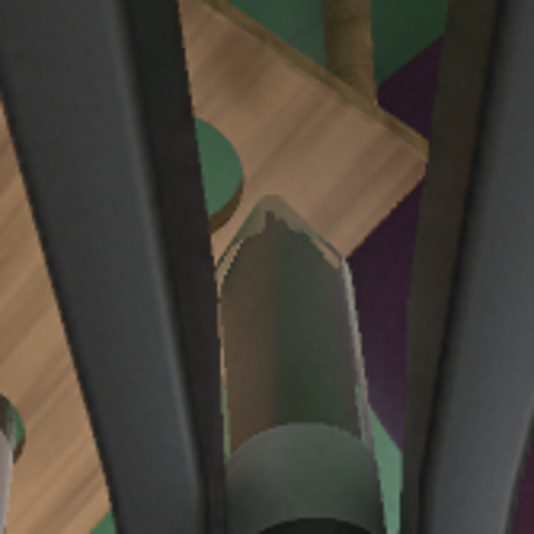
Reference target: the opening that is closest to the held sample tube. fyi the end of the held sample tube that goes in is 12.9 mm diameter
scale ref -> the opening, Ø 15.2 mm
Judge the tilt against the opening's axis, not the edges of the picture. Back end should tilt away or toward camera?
toward
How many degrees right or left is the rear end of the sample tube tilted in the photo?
3° right.
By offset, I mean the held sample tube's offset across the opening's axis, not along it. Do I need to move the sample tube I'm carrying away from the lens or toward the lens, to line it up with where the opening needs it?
I need to move it away from the lens.
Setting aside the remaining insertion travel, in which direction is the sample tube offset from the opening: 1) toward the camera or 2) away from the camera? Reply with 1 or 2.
1
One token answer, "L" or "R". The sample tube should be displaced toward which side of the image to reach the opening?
L
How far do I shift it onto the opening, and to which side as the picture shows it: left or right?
10.2 mm to the left
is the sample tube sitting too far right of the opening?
yes
